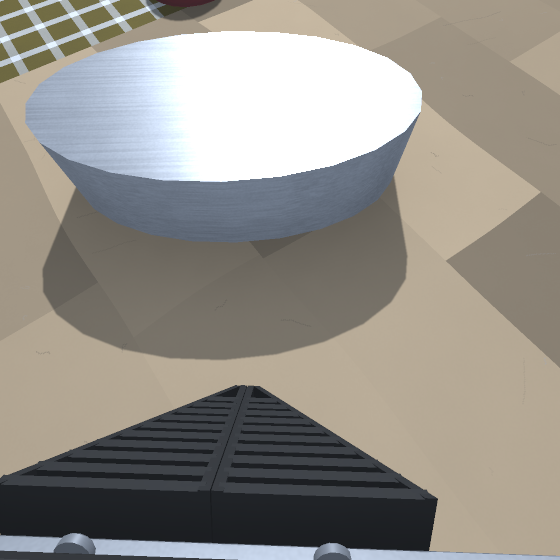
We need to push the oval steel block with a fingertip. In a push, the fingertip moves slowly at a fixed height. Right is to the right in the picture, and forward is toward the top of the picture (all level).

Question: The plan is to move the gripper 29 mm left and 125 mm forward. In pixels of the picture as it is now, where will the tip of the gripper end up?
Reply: (190, 93)

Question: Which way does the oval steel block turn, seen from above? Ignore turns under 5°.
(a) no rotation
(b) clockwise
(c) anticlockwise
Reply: b

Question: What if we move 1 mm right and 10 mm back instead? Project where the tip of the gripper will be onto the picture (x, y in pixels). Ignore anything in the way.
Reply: (249, 439)

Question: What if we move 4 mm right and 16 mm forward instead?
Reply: (262, 345)

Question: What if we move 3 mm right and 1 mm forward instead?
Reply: (259, 397)

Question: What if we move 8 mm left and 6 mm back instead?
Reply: (217, 424)

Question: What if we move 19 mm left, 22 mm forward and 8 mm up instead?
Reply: (183, 318)
